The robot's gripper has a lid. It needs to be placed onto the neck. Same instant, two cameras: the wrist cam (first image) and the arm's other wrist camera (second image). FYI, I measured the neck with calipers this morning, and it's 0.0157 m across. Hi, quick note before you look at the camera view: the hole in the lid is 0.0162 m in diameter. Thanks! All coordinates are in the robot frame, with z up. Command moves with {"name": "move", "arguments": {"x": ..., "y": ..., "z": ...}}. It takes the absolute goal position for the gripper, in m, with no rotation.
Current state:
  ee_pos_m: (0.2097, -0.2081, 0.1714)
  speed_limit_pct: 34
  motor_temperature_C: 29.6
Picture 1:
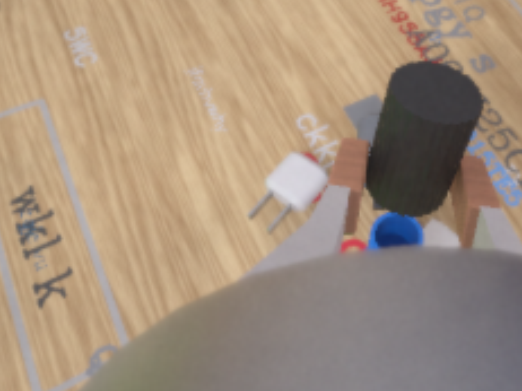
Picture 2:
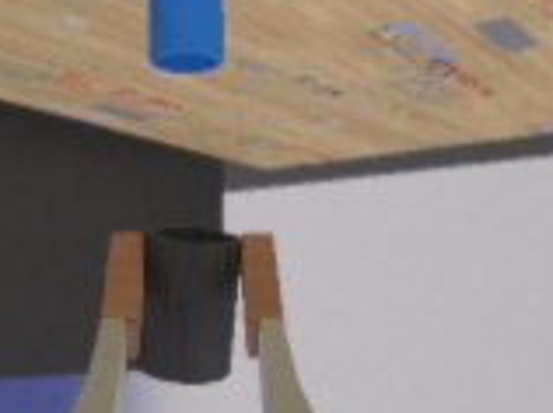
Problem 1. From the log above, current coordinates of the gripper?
(0.2097, -0.2081, 0.1714)
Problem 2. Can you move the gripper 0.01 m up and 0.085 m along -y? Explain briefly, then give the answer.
Now at (0.2097, -0.2081, 0.1714)
Move by (0.0000, -0.0850, 0.0100)
x: 0.2097 + 0.0000 = 0.2097
y: -0.2081 - 0.0850 = -0.2931
z: 0.1714 + 0.0100 = 0.1814
So: {"name": "move", "arguments": {"x": 0.2097, "y": -0.2931, "z": 0.1814}}
